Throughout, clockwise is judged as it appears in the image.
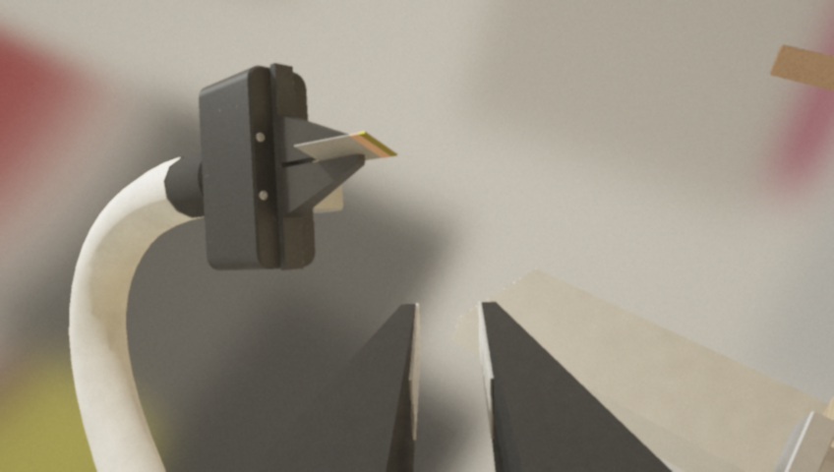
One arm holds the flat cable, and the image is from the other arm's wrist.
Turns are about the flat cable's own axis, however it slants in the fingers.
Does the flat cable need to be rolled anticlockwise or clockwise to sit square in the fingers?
anticlockwise
